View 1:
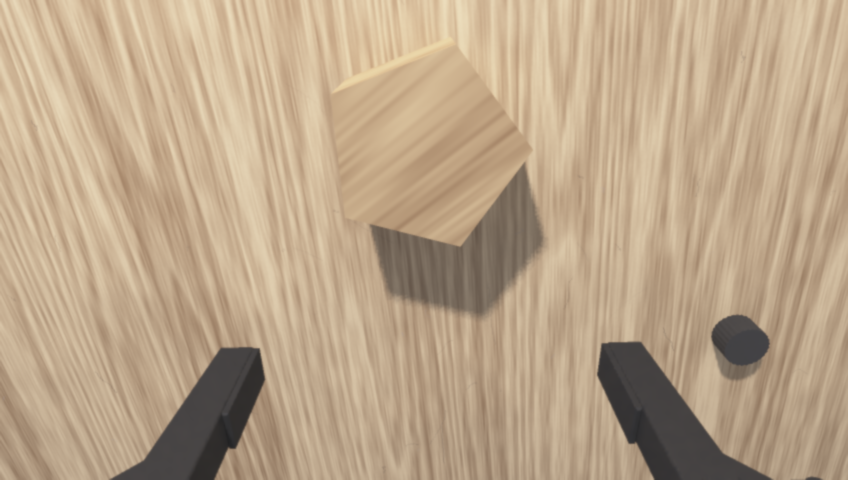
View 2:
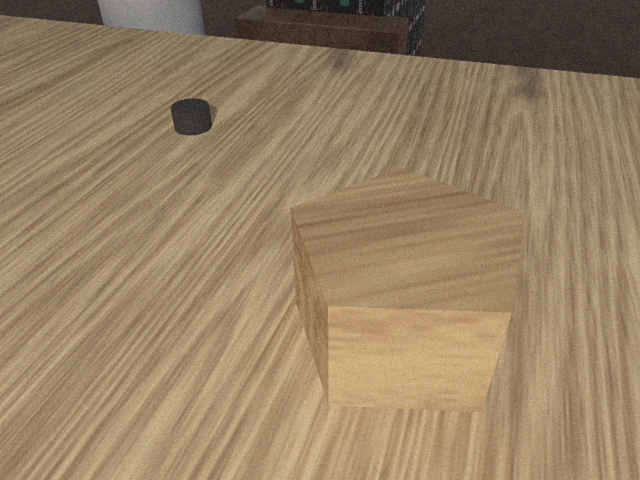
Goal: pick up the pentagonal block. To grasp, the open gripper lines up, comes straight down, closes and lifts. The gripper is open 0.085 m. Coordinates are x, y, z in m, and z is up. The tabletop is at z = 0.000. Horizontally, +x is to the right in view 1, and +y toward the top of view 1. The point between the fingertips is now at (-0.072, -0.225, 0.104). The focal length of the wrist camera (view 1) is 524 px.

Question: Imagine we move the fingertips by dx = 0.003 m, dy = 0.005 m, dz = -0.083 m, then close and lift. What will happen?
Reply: A finger catches its edge, and pushes it aside.

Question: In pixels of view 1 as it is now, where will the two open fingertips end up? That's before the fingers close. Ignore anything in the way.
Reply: (327, 220) and (542, 216)

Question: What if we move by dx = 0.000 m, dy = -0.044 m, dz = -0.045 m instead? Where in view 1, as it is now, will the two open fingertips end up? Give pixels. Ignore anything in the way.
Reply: (312, 384) and (545, 381)

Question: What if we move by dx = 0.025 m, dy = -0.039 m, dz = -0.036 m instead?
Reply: (377, 389) and (622, 386)
